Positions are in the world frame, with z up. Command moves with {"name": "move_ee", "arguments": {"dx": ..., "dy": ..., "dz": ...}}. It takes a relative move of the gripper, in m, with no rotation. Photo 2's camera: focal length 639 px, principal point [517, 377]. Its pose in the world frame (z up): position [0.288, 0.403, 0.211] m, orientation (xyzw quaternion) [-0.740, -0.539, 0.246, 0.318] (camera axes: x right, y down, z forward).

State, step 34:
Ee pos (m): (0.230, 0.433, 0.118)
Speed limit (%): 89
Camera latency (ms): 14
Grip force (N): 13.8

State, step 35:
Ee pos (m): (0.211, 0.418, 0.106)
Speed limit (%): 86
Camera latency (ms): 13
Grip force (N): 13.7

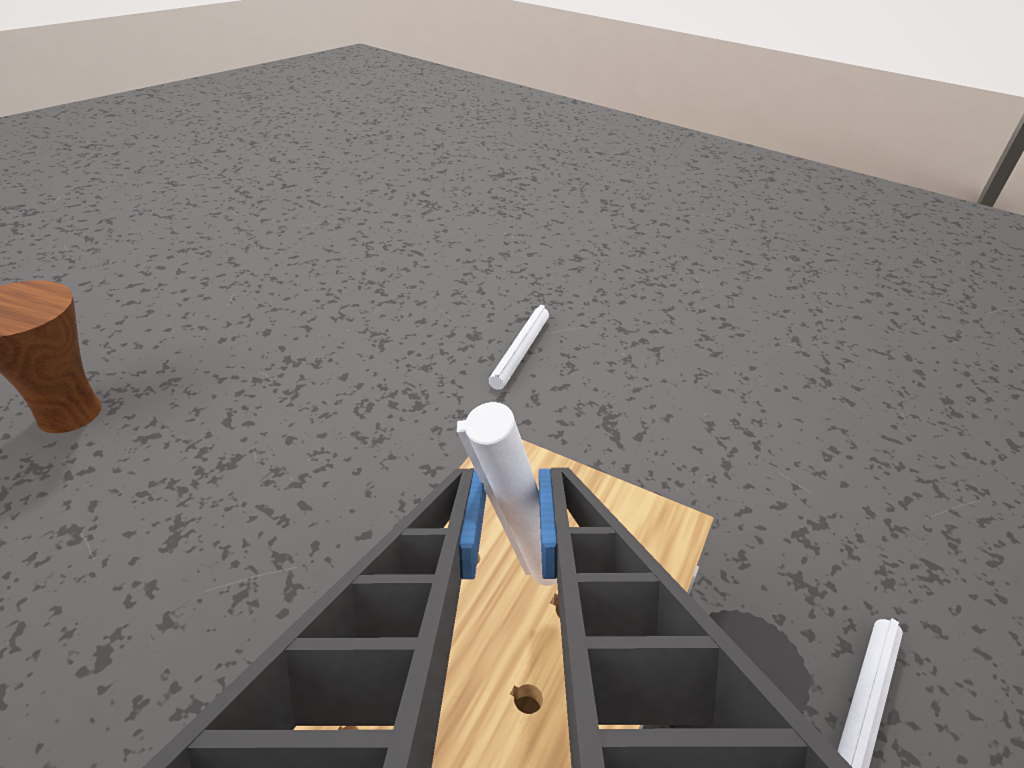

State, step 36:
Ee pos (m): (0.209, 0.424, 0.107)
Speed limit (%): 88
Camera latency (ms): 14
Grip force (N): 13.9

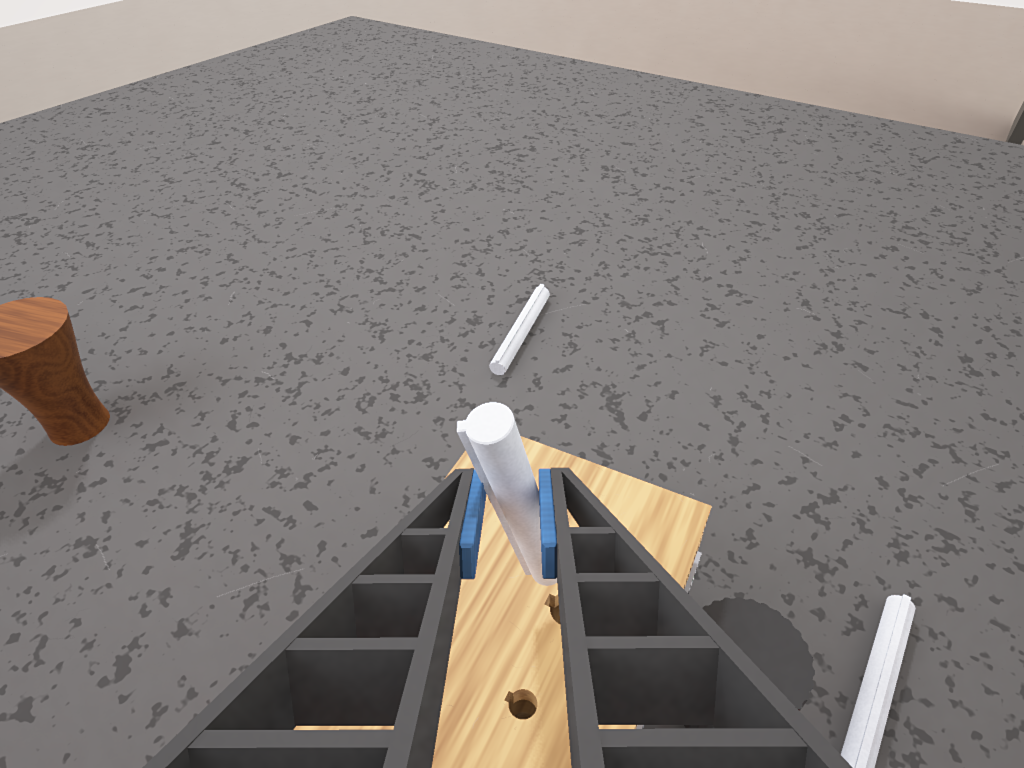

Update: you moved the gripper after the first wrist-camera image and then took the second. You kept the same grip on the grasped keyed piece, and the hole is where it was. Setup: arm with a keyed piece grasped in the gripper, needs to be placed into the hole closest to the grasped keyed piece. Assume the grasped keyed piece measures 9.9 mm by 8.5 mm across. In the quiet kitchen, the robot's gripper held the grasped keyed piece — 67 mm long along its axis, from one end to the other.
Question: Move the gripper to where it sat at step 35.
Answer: {"name": "move_ee", "arguments": {"dx": 0.002, "dy": -0.006, "dz": -0.001}}
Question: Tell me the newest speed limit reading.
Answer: 88%
